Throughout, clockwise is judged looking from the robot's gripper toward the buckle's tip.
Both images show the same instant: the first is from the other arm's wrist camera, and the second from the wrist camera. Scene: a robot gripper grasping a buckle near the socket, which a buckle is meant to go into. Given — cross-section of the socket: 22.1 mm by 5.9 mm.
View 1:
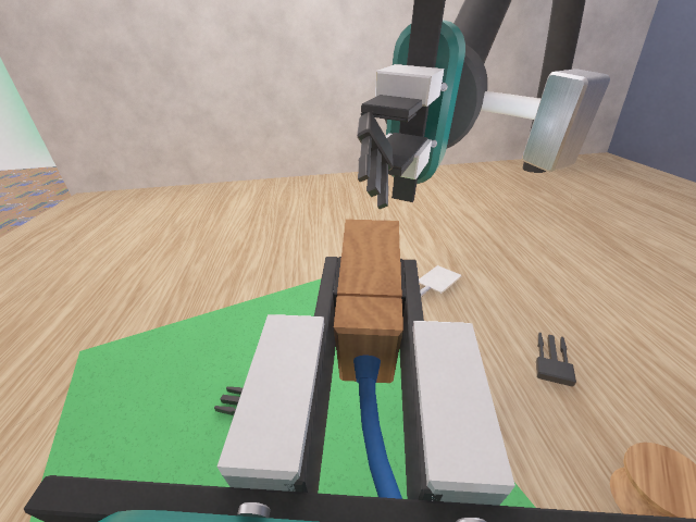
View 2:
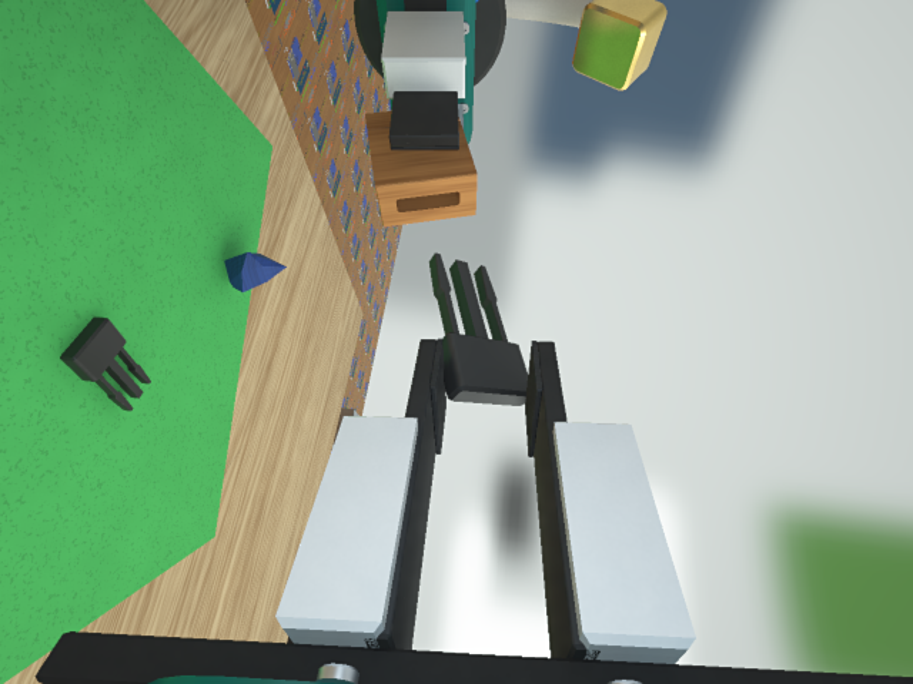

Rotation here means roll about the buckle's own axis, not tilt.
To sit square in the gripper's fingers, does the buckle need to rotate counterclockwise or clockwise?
counterclockwise
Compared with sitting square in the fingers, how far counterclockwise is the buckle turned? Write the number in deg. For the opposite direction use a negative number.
-33
